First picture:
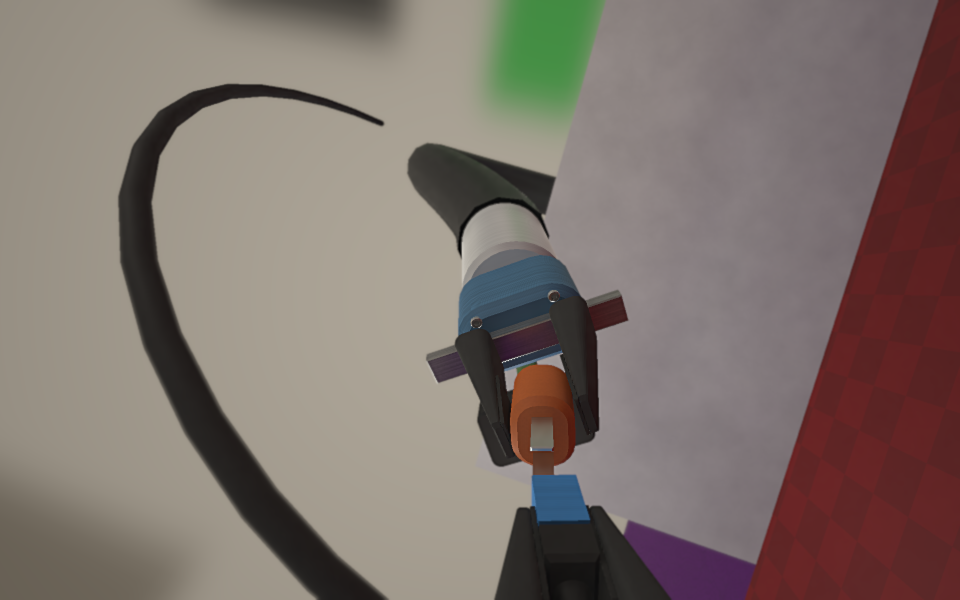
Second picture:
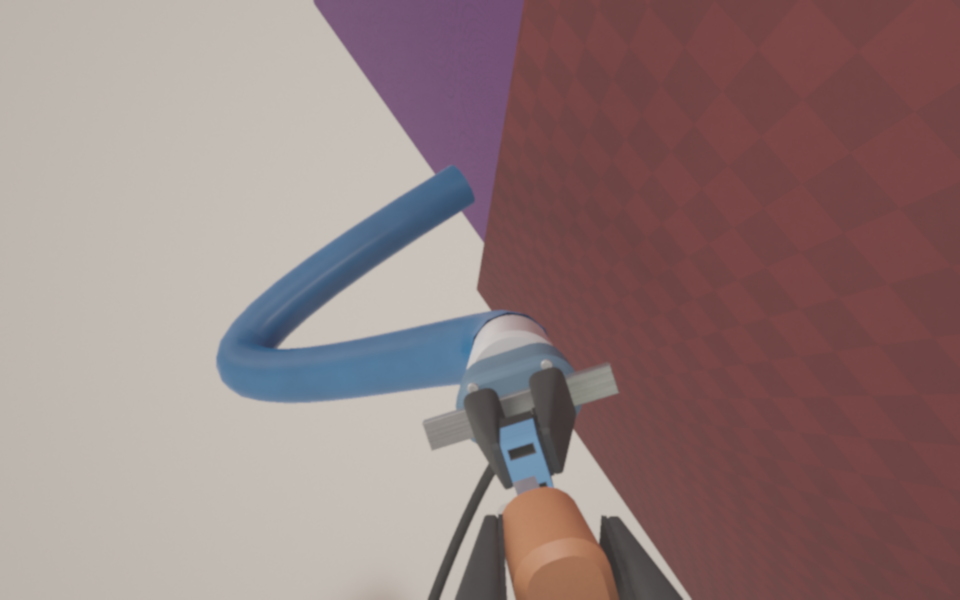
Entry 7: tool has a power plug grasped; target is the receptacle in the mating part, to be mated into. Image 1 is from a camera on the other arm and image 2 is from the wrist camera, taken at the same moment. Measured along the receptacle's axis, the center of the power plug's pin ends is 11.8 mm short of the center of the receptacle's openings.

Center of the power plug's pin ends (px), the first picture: [542, 468]
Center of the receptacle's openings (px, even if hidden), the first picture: [553, 507]
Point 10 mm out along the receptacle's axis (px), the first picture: [548, 482]
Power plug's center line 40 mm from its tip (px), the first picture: [542, 395]
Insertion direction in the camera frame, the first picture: [-0.01, 0.26, -0.97]
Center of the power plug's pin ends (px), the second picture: [530, 501]
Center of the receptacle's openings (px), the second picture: [528, 471]
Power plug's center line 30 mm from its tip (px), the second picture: [557, 571]
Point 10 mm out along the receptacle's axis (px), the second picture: [530, 486]
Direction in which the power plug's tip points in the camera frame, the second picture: [-0.09, -0.09, 0.99]
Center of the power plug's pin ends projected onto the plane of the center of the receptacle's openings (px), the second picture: [527, 482]
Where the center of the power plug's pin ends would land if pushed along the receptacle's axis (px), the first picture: [548, 496]
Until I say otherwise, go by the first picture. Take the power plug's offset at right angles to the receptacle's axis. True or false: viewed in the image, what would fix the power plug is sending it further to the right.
True
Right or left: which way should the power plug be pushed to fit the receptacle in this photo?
It should be pushed to the right.
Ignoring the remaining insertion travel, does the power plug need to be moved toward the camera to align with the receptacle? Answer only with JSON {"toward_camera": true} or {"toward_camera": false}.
{"toward_camera": false}
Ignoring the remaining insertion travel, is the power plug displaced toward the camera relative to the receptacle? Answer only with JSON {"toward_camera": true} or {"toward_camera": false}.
{"toward_camera": true}
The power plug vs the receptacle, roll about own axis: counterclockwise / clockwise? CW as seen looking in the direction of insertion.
Clockwise
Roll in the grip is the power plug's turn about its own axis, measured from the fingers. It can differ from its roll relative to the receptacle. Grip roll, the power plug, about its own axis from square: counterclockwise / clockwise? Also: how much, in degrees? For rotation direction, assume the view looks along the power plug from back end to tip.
Counterclockwise, 16 deg
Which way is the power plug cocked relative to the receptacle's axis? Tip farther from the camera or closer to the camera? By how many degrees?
Farther, 2 deg
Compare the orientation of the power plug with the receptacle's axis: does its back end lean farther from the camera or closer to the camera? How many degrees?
Closer, 2 deg
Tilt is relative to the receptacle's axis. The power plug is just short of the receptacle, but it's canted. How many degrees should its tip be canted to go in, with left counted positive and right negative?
-7°
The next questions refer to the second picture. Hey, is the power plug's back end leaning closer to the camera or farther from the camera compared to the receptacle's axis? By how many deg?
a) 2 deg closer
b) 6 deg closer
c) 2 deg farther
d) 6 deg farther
c
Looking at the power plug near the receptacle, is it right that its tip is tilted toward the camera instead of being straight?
Yes
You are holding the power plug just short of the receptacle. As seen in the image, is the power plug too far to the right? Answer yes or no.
No
